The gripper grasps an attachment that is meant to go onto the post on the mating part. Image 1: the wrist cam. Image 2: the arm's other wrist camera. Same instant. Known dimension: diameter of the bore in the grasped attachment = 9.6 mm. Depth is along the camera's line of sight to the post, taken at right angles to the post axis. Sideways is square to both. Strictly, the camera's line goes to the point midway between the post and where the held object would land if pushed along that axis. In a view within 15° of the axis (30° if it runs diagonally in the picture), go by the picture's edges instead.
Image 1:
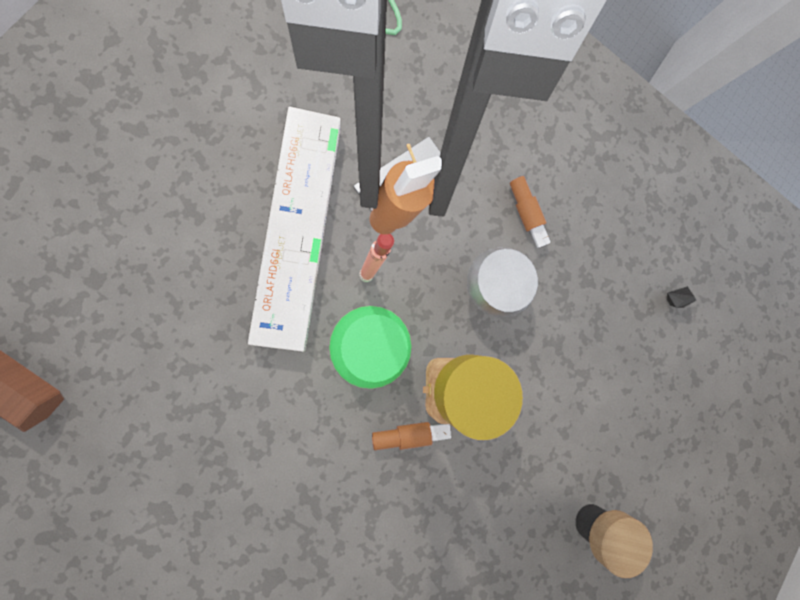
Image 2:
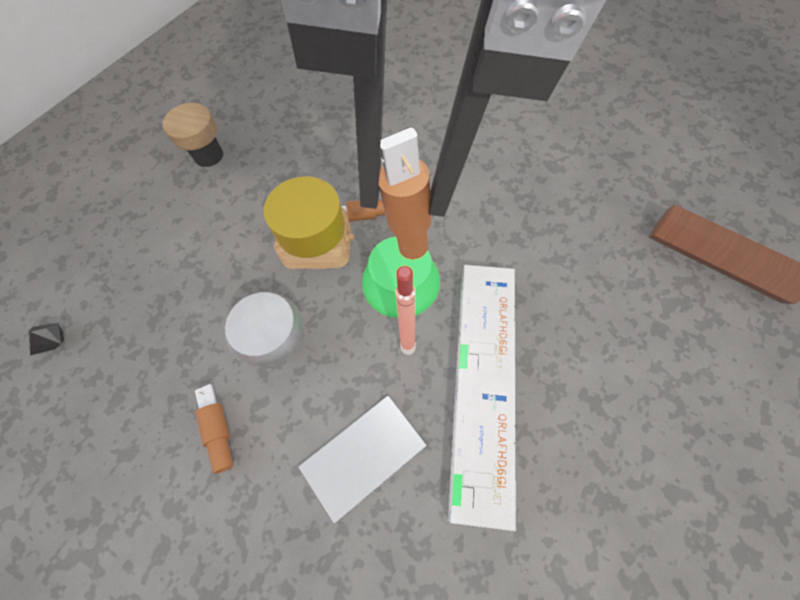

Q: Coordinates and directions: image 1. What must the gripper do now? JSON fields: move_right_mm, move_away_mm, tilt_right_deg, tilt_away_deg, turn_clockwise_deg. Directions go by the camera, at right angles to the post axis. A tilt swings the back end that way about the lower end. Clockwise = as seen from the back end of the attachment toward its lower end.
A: {"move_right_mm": 5.3, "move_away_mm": -0.3, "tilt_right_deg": -4, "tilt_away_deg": -1, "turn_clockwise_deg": 0}
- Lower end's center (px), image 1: (384, 220)
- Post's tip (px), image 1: (386, 239)
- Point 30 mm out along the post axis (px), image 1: (394, 224)
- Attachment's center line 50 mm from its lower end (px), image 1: (413, 182)
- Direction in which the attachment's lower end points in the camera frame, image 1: [-0.24, 0.07, 0.97]
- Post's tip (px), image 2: (404, 271)
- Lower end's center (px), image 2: (413, 247)
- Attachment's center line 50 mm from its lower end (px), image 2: (402, 168)
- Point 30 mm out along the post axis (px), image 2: (403, 240)
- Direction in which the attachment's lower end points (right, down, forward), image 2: [0.10, 0.42, 0.90]
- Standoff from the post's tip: 28 mm
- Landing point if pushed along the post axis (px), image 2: (413, 275)
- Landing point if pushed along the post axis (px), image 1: (377, 234)
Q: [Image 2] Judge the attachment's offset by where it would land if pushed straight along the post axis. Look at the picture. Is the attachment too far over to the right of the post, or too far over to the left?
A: right
